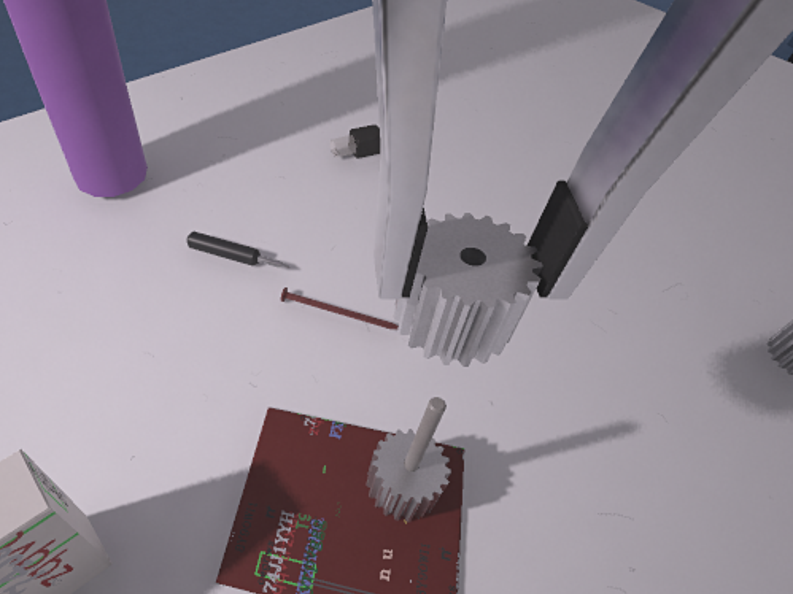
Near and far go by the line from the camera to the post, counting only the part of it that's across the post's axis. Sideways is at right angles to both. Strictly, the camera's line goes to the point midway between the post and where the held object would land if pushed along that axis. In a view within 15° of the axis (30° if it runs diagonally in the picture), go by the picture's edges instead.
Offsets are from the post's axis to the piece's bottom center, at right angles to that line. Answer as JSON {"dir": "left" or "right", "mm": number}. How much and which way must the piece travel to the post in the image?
{"dir": "right", "mm": 5.3}
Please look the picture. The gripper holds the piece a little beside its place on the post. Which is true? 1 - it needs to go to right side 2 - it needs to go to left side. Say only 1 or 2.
1
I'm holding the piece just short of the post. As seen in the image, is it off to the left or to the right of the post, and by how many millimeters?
To the left, 5.3 mm
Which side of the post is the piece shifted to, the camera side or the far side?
The far side, 0.9 mm.
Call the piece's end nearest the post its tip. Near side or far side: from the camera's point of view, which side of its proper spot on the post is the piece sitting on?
Far side
